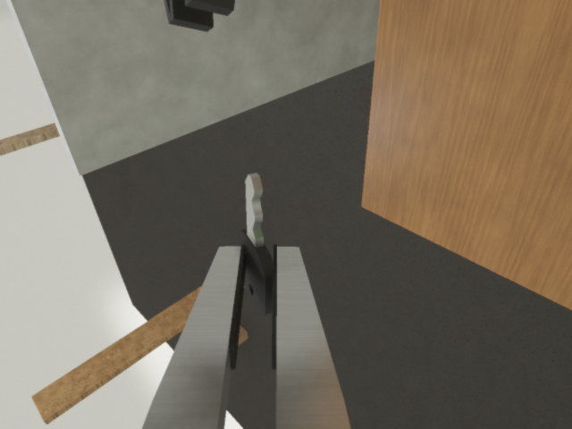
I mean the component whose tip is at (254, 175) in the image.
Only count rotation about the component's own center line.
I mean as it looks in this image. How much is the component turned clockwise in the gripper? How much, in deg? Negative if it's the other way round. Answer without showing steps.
-24
